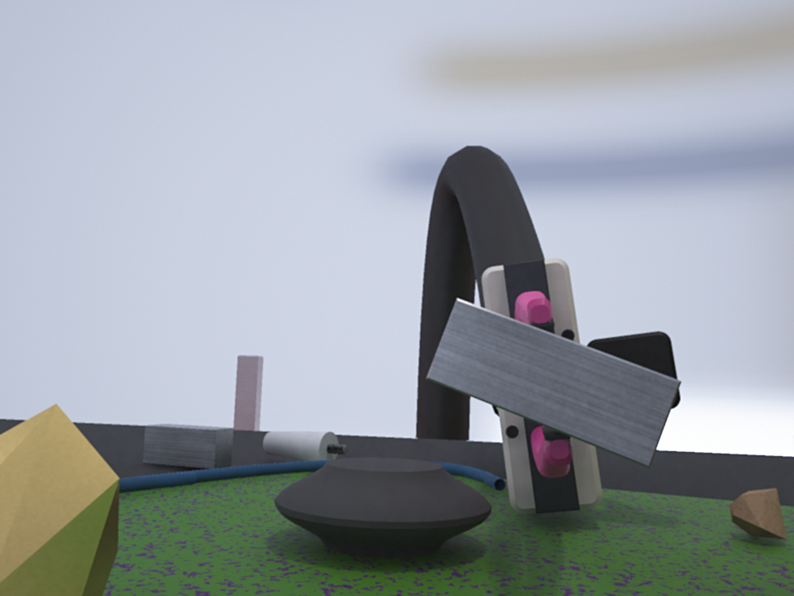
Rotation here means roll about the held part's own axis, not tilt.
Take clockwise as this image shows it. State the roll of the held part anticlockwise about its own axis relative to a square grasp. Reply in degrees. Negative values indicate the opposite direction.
-28
